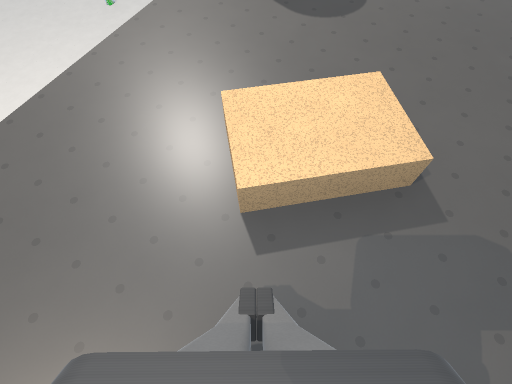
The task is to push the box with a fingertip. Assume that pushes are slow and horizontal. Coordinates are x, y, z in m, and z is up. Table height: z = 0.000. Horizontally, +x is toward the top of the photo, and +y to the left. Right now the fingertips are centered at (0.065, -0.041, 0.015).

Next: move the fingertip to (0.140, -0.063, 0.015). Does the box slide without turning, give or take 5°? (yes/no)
no
